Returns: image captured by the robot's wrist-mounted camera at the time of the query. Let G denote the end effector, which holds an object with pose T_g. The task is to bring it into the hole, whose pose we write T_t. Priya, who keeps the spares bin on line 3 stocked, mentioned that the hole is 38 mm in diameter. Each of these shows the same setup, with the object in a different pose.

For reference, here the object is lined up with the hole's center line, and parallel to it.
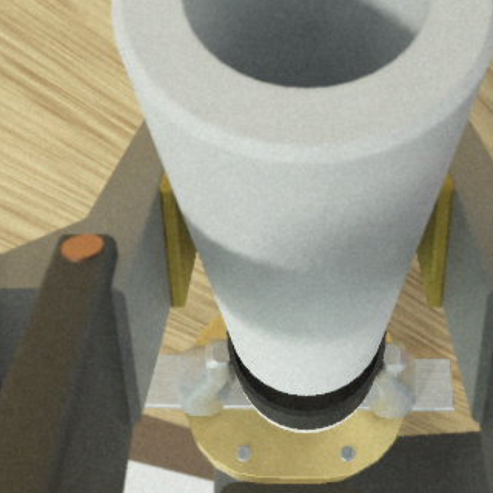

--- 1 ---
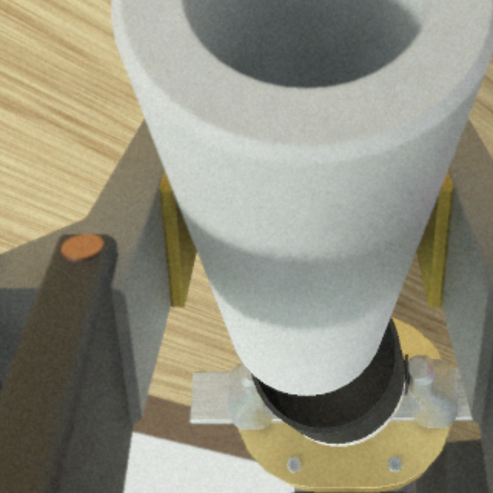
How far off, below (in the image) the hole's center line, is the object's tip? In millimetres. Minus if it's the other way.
-2

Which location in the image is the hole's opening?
(323, 351)

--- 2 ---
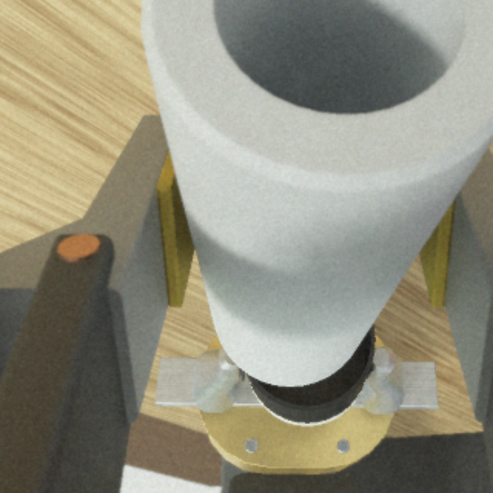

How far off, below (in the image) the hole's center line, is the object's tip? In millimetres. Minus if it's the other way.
4

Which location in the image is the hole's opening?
(307, 338)

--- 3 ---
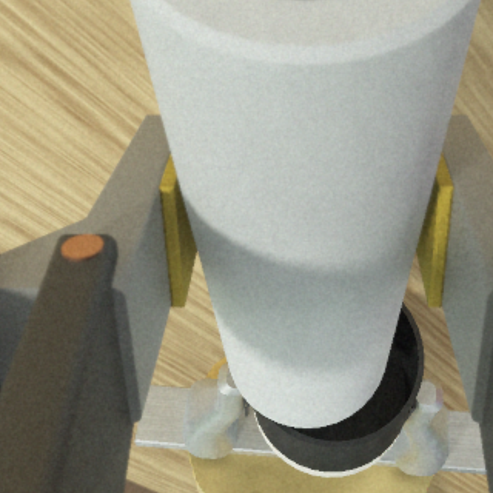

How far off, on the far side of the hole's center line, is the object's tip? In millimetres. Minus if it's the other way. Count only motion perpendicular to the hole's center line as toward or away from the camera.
1

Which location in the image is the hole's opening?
(334, 352)

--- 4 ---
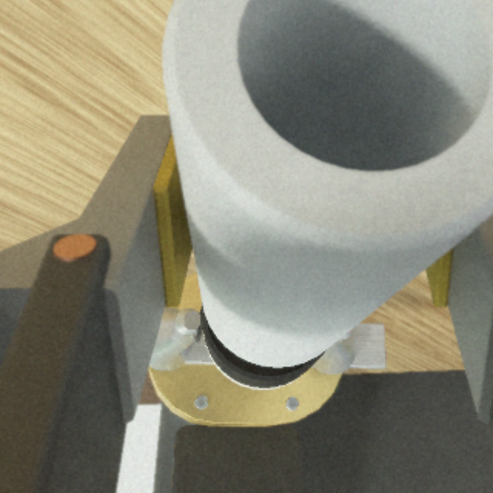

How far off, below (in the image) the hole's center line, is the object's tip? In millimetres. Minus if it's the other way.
3

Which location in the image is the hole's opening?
(270, 308)
